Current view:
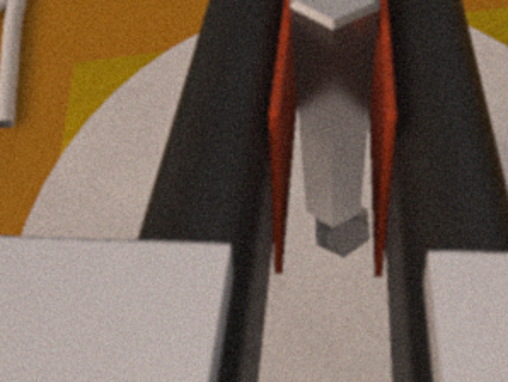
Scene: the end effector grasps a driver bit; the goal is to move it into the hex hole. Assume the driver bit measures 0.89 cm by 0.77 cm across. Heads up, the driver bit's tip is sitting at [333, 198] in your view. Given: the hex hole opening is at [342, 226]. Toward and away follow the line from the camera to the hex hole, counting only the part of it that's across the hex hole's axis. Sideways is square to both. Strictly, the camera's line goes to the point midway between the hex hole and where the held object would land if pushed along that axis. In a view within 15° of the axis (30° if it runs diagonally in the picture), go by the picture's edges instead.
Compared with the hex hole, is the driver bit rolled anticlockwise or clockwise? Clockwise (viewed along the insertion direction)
clockwise

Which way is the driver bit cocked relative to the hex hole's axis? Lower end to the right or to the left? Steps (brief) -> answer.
Lower end at [333, 198]
30 mm back along its center line: [334, 103]
If it were straight, that would be at [292, 109]
The difference has a component of 40.2 px to the right
At about 8.88 px/mm, that's 40.2 / 8.88 = 4.5 mm
Its tail end leans asin(4.5 / 30) = 9° that way, so its lower end points to the left
Answer: left

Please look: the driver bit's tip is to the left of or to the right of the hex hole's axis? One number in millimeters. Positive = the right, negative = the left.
+0.6

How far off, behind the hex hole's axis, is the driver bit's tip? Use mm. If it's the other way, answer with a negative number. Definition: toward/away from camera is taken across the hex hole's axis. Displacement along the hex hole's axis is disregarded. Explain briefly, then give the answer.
Lower end at [333, 198], hex hole at [342, 226]
Gap along the axis ≈ 10.6 mm
Pushed straight in, it lands at [343, 221]
Its miss has a component of 4.1 px away from the viewer
Scale that way ≈ 6.21 px/mm
Offset = 4.1 / 6.21 = 0.7 mm
Answer: +0.7

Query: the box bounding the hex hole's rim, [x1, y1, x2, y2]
[314, 198, 369, 256]

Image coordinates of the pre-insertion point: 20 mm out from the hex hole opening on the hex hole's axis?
[320, 181]
